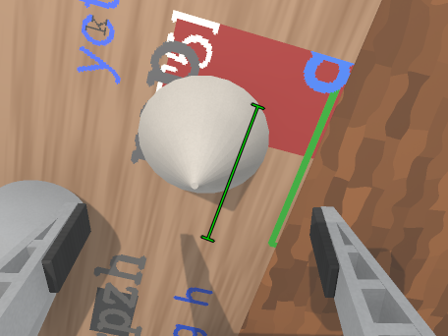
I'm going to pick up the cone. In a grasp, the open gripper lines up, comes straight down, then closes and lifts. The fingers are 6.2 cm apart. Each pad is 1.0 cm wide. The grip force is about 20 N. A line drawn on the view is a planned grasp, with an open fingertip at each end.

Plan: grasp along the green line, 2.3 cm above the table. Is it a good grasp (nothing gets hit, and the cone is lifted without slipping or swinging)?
No.
